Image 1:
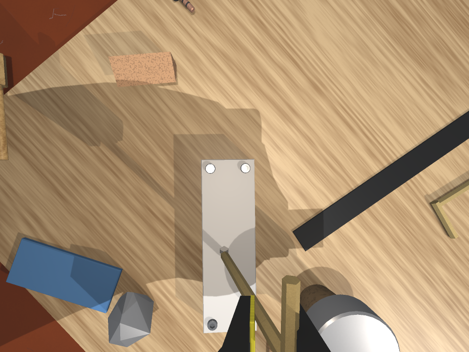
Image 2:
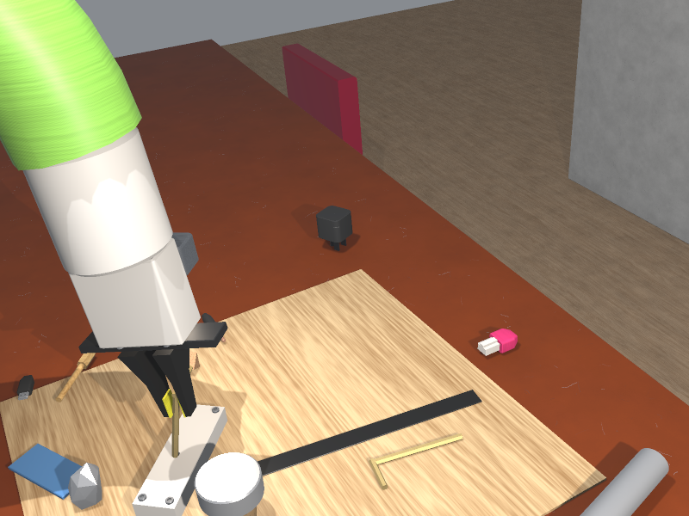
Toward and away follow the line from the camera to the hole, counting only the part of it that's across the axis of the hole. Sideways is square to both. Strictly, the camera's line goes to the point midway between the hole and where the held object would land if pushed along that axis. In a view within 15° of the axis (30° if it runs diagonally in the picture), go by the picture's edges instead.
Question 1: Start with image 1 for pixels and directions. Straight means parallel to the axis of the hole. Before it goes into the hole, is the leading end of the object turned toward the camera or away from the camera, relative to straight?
toward
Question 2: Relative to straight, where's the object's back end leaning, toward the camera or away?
It's leaning away from the camera.
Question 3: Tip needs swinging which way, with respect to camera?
Away from the camera.
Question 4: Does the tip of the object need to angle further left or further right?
Further right
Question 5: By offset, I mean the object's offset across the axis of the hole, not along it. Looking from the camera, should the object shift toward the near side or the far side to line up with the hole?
Near side
